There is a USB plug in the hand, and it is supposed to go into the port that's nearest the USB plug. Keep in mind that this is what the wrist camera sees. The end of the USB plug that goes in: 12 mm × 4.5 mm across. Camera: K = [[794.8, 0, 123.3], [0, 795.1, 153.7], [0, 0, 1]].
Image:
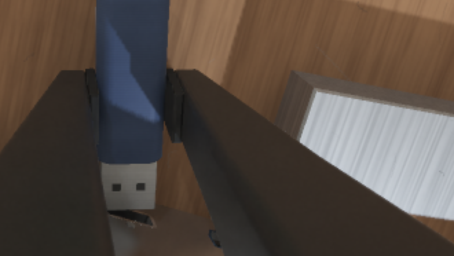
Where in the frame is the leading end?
(126, 205)
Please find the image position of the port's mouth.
(125, 214)
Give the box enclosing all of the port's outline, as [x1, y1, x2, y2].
[97, 201, 153, 226]
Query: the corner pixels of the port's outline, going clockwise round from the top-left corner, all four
(97, 201), (148, 215), (153, 226), (101, 212)
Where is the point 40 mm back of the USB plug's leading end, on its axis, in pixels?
(132, 29)
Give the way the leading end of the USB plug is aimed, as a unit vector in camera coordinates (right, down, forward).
[-0.02, 0.91, 0.42]
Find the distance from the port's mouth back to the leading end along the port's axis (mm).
2.3 mm
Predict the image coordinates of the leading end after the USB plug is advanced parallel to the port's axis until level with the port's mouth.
(122, 214)
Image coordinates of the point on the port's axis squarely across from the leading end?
(129, 205)
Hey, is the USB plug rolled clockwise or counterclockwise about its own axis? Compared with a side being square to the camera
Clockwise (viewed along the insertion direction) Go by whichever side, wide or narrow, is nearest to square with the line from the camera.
Counterclockwise
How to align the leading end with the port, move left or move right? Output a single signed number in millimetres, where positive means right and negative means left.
0.5
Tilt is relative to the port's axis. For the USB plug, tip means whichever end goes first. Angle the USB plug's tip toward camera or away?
toward
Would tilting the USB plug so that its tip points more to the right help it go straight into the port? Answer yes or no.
no
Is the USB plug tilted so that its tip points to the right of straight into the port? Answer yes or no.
yes
